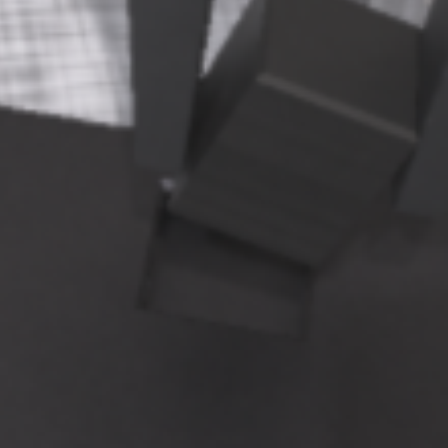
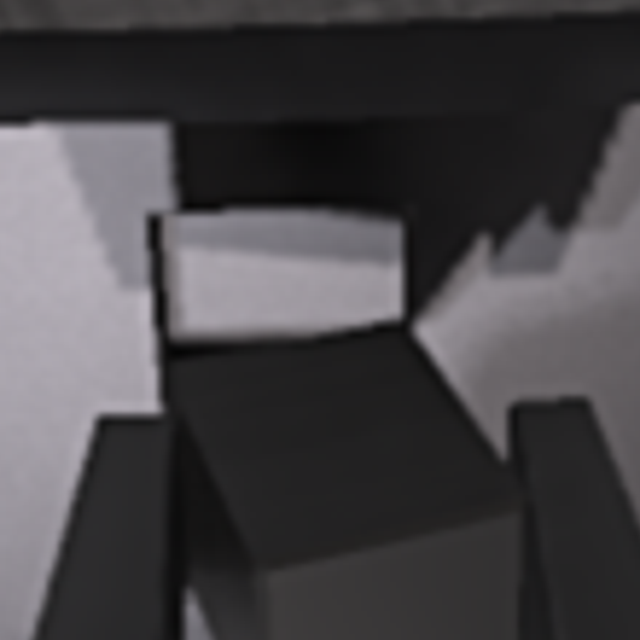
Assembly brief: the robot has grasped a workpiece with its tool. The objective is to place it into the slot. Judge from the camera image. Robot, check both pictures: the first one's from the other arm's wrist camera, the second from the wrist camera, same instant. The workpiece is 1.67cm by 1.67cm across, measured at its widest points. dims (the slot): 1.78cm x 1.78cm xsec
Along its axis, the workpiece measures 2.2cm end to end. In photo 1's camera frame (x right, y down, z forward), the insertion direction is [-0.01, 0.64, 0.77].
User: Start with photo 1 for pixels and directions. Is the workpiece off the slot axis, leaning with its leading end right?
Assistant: No

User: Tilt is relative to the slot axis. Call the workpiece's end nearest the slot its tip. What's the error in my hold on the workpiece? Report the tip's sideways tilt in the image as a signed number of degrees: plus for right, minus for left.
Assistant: -17°

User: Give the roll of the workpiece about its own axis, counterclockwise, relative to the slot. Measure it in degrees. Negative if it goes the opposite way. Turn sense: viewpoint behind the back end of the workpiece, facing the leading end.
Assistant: 0

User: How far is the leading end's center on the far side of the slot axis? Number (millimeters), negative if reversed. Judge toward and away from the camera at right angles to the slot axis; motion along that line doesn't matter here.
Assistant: -0.2
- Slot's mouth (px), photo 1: (231, 256)
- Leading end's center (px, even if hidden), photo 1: (247, 185)
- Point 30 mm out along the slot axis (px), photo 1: (270, 76)
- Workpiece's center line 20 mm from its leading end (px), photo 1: (334, 63)
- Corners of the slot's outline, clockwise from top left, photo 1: (166, 184), (315, 211), (302, 334), (142, 304)
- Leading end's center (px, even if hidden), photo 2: (286, 435)
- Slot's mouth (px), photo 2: (284, 318)
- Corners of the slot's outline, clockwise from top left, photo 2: (155, 221), (406, 213), (405, 407), (169, 413)
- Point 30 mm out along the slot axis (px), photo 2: (289, 604)
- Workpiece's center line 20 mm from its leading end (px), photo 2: (385, 617)
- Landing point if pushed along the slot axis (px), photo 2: (284, 320)
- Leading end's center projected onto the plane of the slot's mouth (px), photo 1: (231, 258)
